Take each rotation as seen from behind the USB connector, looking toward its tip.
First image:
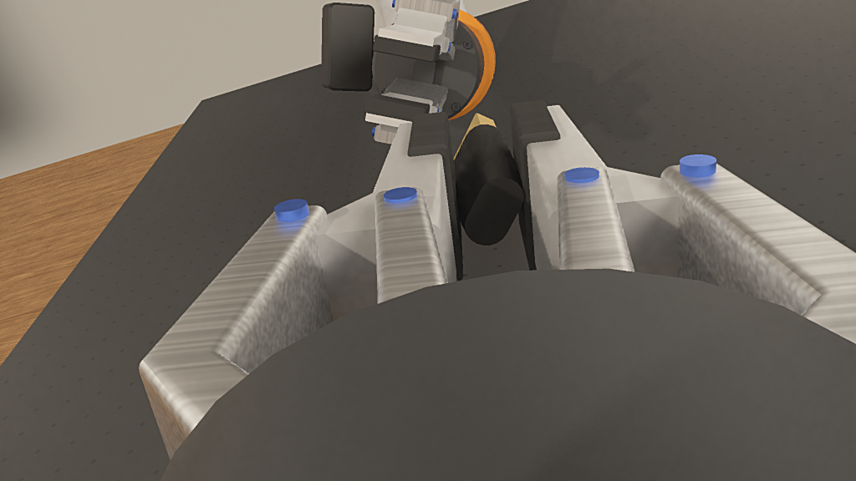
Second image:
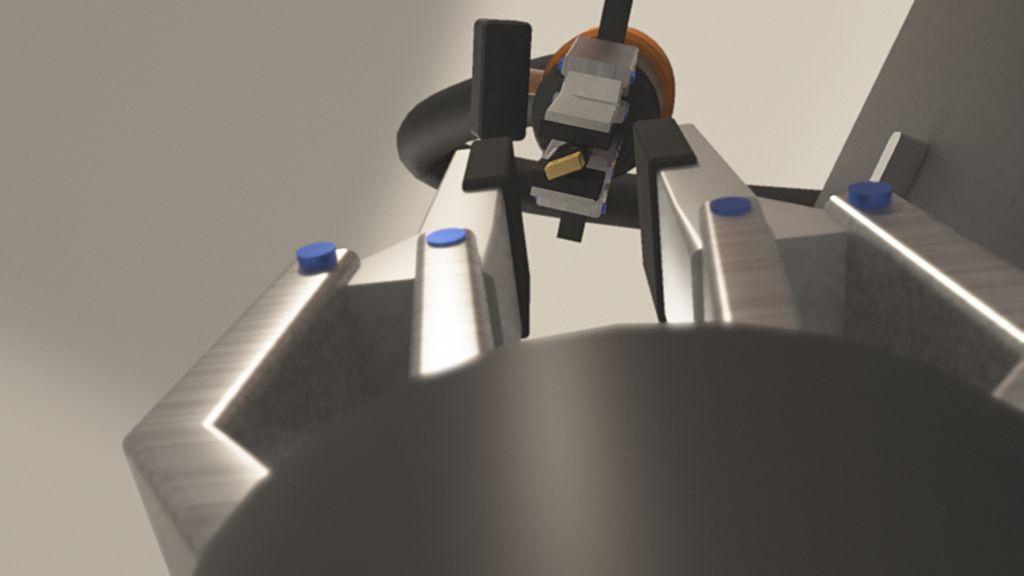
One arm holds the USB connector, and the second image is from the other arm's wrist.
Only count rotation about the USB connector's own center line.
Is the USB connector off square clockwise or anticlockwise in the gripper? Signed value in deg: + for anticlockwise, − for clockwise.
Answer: -32
